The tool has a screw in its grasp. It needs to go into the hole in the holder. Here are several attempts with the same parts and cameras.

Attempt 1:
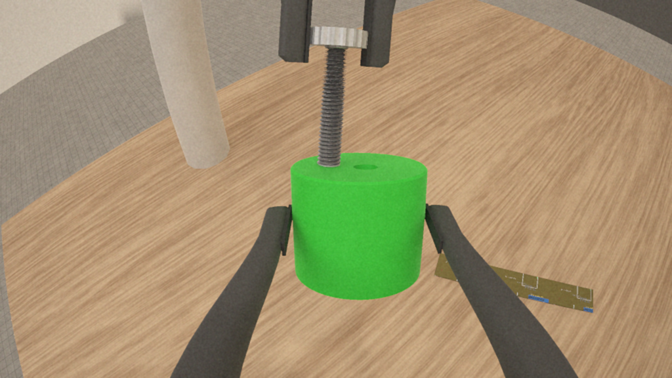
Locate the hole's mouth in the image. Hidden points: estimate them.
(365, 166)
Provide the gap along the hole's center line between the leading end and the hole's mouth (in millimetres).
0

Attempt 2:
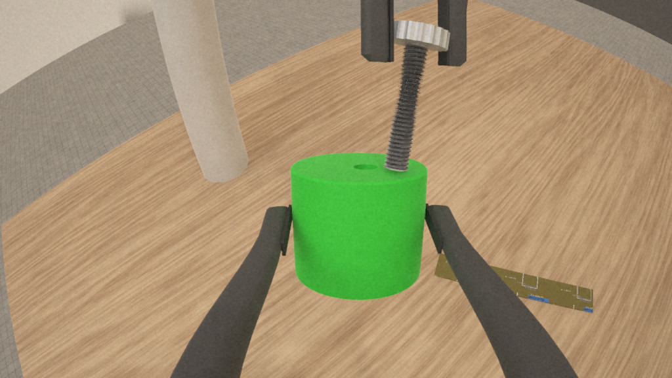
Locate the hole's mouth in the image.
(365, 166)
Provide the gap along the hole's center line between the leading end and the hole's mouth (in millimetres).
1
